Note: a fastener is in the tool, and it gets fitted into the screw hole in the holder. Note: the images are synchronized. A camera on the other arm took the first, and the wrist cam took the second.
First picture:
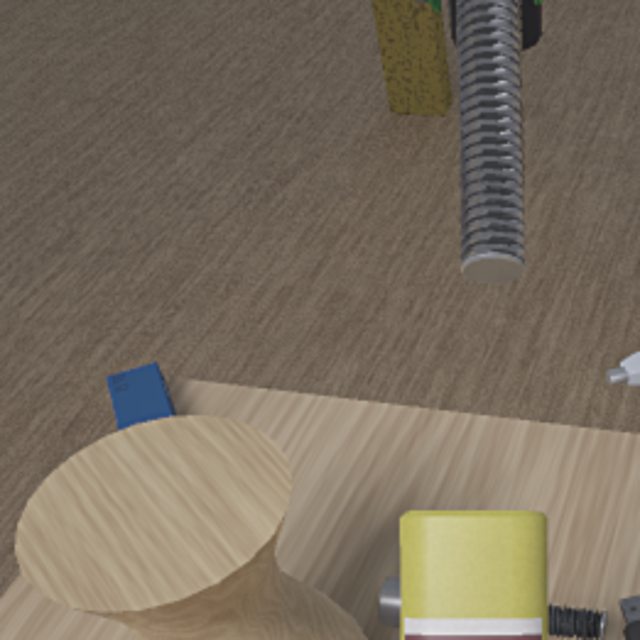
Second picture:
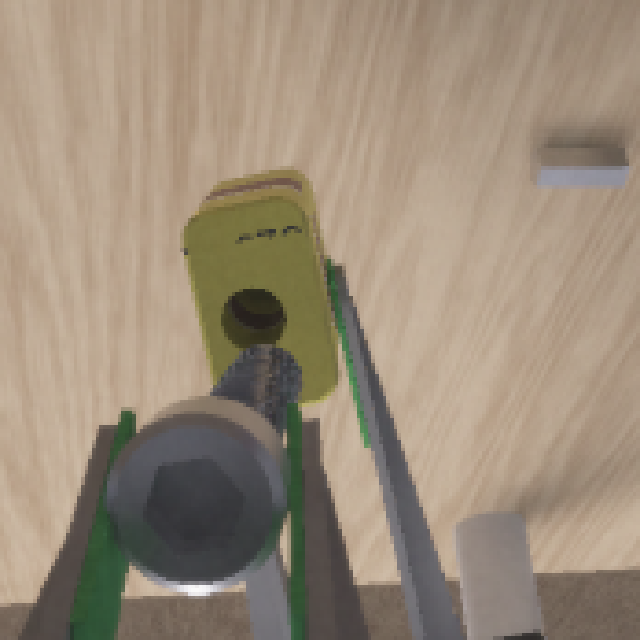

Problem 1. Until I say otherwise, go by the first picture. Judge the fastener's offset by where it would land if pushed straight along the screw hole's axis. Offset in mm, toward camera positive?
1.5 mm

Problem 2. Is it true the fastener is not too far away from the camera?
Yes

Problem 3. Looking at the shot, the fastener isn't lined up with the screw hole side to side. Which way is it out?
Right

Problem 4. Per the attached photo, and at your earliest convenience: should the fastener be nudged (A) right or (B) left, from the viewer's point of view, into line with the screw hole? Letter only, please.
B

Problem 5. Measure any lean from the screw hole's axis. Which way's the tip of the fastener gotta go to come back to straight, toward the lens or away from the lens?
Away

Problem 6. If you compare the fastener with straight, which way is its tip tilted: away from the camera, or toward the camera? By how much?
Toward the camera, 6 degrees

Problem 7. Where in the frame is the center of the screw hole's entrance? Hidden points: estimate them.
(469, 515)

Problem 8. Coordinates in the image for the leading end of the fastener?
(493, 271)

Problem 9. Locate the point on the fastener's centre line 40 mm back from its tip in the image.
(489, 58)

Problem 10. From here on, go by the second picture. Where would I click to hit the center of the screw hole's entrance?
(253, 319)

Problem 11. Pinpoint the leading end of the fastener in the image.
(266, 380)

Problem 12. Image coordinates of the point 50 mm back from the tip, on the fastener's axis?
(228, 446)

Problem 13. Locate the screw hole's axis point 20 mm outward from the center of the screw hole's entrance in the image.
(246, 344)

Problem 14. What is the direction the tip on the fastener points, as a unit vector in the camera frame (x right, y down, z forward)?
[0.07, -0.06, 1.00]

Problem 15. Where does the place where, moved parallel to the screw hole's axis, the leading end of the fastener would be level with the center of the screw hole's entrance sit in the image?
(277, 321)

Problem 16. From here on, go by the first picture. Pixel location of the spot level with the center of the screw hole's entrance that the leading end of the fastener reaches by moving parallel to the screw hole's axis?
(493, 515)
